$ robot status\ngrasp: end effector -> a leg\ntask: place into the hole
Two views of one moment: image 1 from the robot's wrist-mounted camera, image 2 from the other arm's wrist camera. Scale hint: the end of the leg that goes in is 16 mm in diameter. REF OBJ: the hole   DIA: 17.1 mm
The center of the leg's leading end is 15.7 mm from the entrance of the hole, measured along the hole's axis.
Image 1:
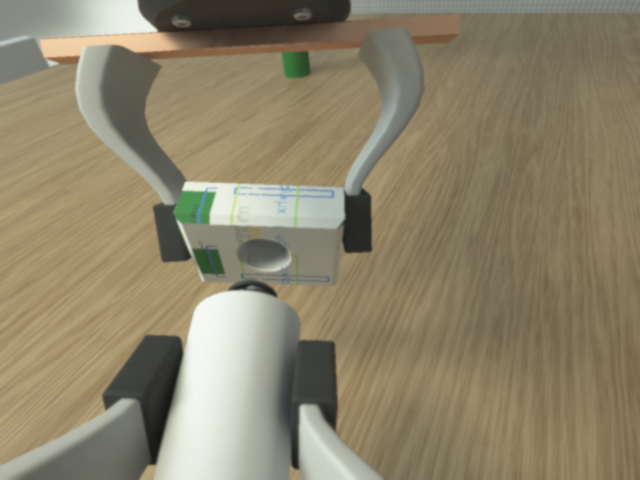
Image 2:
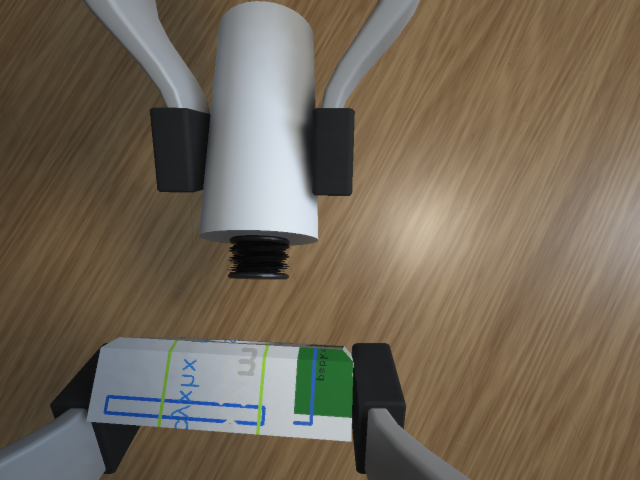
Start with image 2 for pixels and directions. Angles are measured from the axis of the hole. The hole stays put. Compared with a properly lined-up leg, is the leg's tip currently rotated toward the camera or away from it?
The tip is rotated 7° away from the camera.
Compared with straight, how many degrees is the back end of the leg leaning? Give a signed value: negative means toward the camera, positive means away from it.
-7°
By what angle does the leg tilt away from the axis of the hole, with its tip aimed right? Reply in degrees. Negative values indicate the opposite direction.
3
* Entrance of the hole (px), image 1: (264, 256)
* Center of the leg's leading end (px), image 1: (252, 295)
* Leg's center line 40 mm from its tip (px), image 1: (230, 437)
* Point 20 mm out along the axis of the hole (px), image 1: (255, 309)
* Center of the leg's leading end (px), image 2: (258, 278)
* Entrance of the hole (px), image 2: (247, 342)
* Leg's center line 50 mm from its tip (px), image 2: (265, 95)
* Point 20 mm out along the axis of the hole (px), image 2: (255, 262)
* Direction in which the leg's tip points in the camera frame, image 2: [-0.01, 0.99, -0.13]
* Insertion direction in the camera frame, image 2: [-0.05, 0.97, -0.26]
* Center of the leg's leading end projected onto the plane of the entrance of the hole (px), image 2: (252, 342)
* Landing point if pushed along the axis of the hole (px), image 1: (259, 254)
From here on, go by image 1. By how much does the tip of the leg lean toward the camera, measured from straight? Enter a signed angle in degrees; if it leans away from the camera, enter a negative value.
-7°
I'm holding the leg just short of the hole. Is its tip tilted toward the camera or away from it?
Away from the camera.
